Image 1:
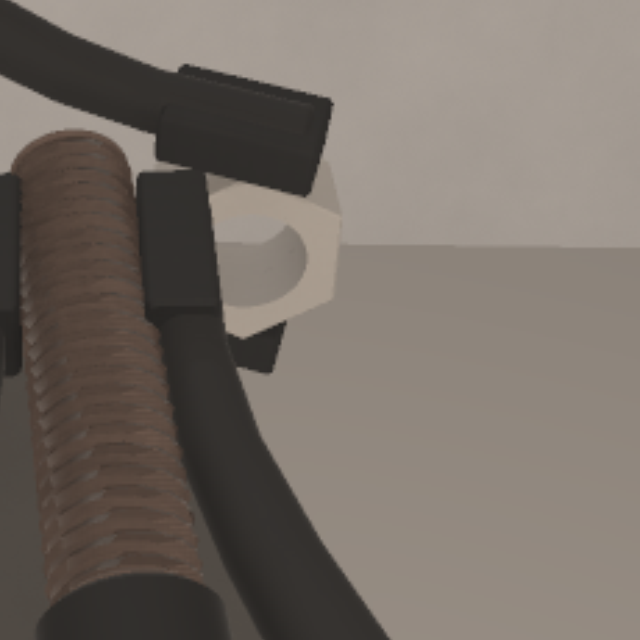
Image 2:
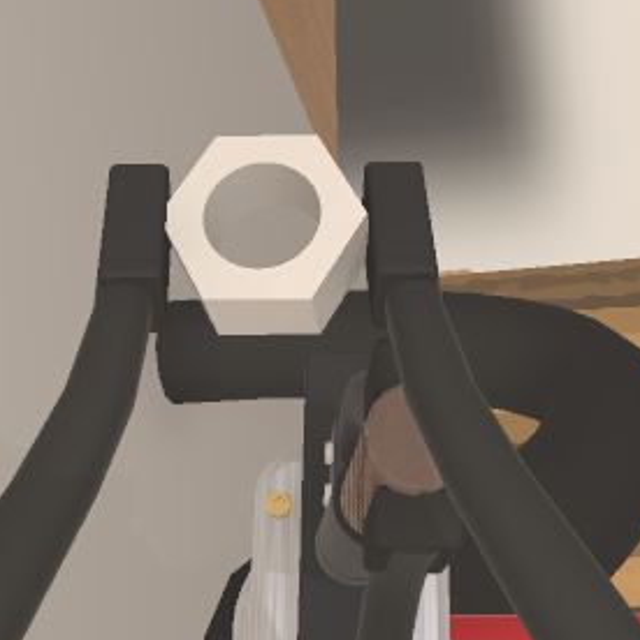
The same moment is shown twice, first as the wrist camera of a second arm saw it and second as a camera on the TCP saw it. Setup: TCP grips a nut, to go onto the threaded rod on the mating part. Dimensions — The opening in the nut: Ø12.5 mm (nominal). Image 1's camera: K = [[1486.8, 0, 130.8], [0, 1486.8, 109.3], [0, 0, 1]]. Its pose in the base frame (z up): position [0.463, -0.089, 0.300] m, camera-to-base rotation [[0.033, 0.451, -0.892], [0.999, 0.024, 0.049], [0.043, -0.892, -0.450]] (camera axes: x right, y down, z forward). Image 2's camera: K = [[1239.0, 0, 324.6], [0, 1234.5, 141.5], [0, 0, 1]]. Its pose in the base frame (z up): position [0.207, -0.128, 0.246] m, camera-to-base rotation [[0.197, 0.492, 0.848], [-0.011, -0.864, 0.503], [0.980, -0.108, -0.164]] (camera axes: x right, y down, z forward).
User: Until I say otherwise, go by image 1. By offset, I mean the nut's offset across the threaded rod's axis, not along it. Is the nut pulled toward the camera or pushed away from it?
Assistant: pushed
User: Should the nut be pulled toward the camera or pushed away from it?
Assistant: pulled
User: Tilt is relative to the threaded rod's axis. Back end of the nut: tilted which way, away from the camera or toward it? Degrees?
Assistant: Away from the camera, 9°
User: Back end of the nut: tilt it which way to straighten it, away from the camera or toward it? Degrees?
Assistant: Toward the camera, 9°
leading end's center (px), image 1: [248, 262]
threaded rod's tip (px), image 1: [69, 171]
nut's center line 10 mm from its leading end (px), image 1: [239, 205]
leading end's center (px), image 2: [273, 254]
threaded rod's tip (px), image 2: [420, 433]
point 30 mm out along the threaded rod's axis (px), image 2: [461, 364]
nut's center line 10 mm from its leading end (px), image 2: [262, 215]
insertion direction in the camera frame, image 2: [-0.05, 0.41, 0.91]
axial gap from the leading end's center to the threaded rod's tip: 1.8 mm
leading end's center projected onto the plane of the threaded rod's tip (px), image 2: [273, 259]
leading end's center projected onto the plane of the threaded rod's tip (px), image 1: [251, 274]
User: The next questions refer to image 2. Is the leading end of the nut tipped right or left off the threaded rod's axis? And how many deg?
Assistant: 9 degrees right
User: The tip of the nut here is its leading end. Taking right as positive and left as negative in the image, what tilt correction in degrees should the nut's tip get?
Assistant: -9°
